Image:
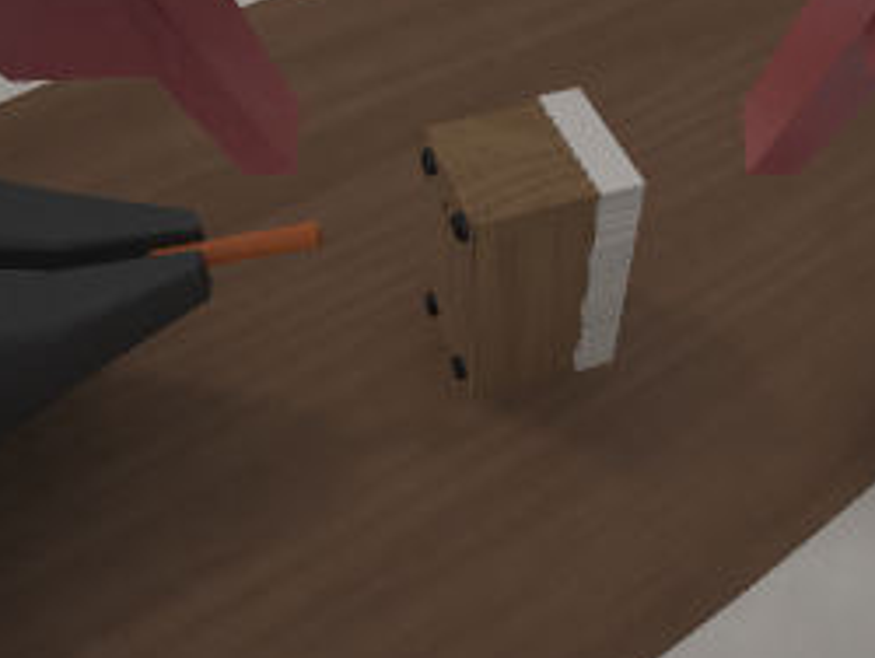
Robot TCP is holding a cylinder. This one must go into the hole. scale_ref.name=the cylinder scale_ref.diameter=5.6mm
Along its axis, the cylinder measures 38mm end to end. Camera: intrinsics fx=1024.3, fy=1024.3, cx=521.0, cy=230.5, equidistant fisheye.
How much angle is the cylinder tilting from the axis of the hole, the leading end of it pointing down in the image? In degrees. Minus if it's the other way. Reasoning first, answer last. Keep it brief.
Leading end at (320,233)
20 mm back along its center line: (230,249)
If it were straight, that would be at (231,255)
The difference has a component of 6.1 px up in the image
At about 4.65 px/mm, that's 6.1 / 4.65 = 1.3 mm
Its tail end leans asin(1.3 / 20) = 4° that way, so its leading end points down in the image
So: 4

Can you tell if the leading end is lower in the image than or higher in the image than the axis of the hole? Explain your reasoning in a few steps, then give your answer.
Leading end at (320,233), hole at (445,212)
Gap along the axis ≈ 27.8 mm
Pushed straight in, it lands at (441,204)
Its miss has a component of 9.2 px up in the image
Scale that way ≈ 4.52 px/mm
Offset = 9.2 / 4.52 = 2.0 mm
So: higher

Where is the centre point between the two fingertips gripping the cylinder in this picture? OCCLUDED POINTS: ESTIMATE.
(205,253)

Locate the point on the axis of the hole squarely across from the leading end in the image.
(324,242)

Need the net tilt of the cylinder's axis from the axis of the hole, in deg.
6°
